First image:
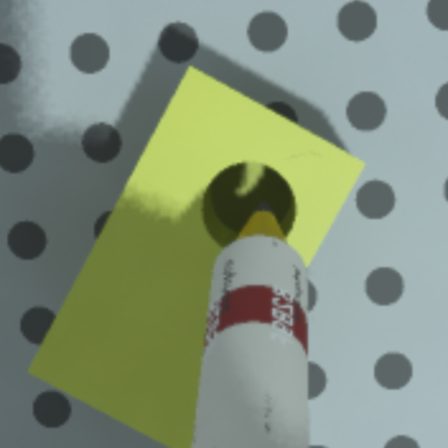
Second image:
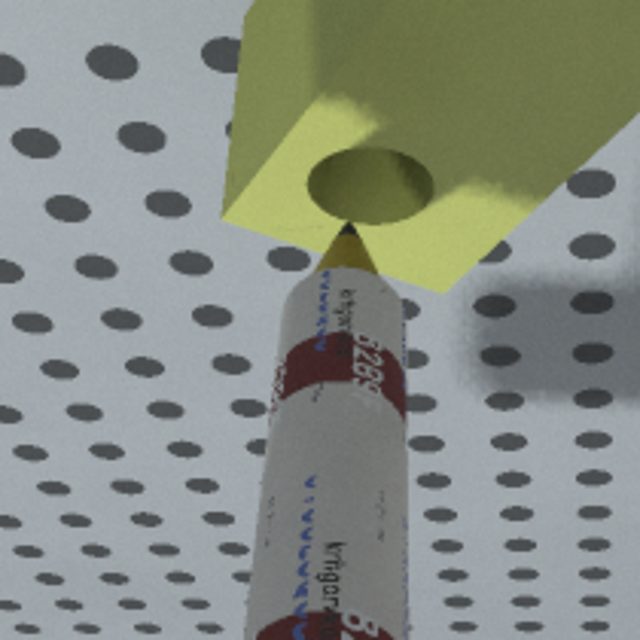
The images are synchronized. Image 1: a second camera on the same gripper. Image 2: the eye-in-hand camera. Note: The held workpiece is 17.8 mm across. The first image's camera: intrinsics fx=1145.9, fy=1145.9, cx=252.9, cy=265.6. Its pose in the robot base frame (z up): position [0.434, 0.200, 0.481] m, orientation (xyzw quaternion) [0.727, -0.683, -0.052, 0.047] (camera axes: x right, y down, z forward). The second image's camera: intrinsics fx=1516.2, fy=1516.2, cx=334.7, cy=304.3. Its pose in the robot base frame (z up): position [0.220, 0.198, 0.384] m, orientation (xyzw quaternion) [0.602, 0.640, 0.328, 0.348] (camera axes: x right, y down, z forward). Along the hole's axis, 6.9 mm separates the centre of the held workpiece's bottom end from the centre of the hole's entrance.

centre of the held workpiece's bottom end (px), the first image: (263, 205)
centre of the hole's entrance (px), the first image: (249, 209)
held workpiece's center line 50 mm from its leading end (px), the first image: (255, 349)
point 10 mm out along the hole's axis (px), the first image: (248, 213)
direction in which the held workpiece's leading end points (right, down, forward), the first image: [0.03, -0.54, 0.84]
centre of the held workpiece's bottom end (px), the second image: (348, 227)
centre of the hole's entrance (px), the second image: (370, 187)
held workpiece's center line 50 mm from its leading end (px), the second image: (338, 418)
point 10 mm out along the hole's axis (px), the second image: (368, 238)
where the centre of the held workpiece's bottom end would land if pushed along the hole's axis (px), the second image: (350, 192)
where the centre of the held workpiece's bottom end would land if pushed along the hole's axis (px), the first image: (263, 202)

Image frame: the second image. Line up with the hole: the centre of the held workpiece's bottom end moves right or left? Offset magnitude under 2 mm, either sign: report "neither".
right

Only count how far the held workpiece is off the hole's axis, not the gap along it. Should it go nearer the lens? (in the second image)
Yes

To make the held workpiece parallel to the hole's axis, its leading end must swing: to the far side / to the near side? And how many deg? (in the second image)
near side, 25°

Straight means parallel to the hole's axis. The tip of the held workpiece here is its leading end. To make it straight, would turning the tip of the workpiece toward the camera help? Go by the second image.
Yes

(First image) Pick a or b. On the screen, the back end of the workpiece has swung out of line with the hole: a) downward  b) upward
a

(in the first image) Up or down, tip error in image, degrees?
Up 24°
